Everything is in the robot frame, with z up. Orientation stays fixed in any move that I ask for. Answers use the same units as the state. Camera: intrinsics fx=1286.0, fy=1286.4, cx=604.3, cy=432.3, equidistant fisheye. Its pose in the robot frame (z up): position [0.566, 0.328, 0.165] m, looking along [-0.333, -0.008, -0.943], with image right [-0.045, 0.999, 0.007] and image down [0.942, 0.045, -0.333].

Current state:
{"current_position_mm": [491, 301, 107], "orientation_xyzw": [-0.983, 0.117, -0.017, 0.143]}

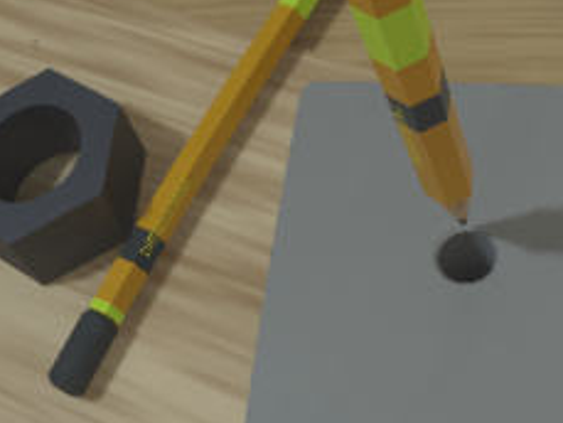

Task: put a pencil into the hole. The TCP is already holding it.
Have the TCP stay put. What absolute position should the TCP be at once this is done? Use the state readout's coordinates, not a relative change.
[491, 301, 107]

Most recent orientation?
[-0.983, 0.117, -0.017, 0.143]

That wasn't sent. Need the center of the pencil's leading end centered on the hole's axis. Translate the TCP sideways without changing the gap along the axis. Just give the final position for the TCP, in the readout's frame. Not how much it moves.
[495, 302, 107]
